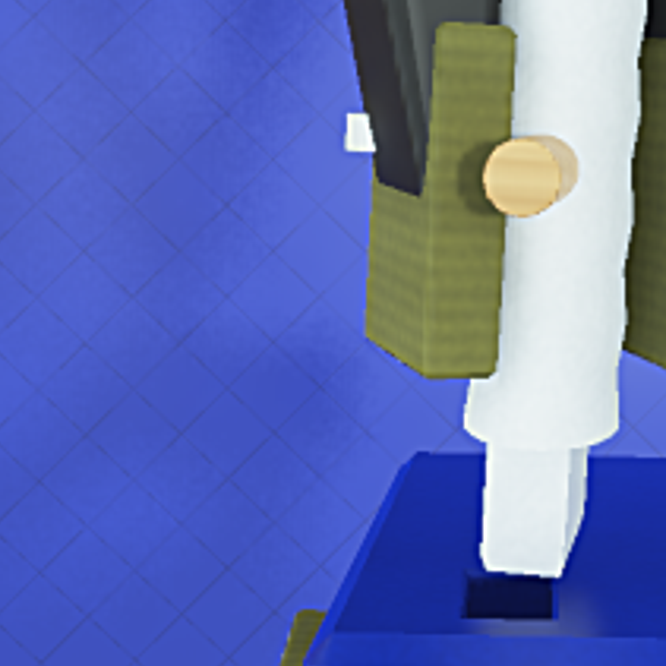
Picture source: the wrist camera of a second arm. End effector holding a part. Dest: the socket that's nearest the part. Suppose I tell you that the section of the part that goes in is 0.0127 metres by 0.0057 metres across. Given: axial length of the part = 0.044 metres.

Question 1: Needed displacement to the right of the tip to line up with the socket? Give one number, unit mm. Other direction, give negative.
-1.8

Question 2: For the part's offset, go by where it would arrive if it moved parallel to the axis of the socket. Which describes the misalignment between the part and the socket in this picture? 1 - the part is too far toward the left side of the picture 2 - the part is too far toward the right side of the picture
2

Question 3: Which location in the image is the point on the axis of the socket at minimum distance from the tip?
[509, 562]

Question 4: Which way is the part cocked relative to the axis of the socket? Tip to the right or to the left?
left

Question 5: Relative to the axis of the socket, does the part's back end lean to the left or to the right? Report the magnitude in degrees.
right, 2°

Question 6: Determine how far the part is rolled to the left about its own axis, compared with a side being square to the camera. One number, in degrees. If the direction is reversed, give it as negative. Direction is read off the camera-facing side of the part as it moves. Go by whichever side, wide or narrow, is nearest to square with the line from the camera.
7

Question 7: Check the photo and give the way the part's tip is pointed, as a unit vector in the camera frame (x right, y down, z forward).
[-0.06, 0.99, 0.12]

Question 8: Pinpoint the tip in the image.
[534, 549]

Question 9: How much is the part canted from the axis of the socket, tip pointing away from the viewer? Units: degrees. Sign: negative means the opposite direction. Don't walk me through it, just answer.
5

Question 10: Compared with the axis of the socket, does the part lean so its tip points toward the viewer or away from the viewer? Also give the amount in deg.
away, 5°

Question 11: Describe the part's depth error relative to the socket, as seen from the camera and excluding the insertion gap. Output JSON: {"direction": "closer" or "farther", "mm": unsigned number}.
{"direction": "farther", "mm": 4.3}

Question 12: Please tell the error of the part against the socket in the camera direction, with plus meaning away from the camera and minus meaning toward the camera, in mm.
+4.3 mm

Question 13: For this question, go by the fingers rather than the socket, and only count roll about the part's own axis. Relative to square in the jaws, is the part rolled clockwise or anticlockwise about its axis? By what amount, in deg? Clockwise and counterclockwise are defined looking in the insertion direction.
clockwise, 30°

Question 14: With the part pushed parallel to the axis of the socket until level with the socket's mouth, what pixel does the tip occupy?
[533, 578]

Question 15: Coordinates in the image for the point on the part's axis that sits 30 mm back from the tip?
[559, 141]

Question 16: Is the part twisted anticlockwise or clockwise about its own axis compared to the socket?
clockwise
